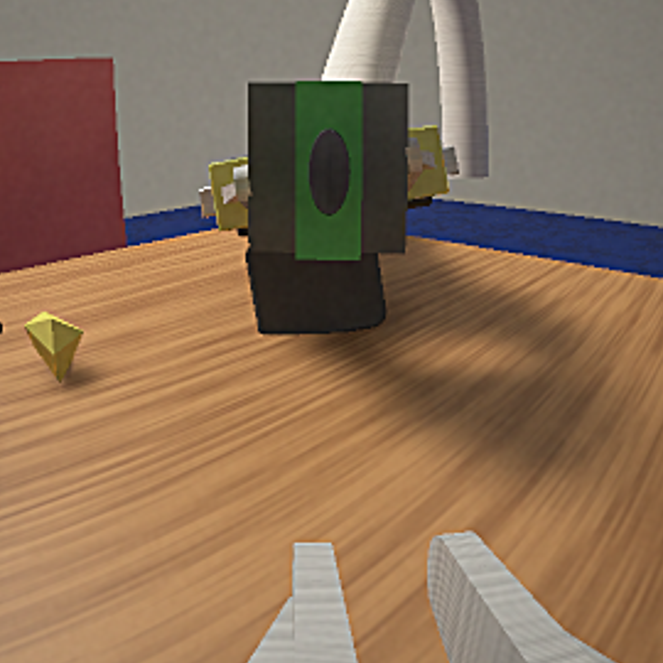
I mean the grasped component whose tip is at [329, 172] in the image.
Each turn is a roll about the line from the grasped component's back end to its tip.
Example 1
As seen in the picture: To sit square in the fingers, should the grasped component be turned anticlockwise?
yes
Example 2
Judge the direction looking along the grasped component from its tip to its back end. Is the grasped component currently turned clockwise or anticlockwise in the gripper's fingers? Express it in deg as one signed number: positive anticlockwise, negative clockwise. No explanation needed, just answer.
-10.3
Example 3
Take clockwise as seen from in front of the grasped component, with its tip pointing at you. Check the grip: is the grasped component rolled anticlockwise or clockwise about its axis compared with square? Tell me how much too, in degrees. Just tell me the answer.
10.3° clockwise
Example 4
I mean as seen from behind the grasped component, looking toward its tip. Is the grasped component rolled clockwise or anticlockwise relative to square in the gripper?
anticlockwise
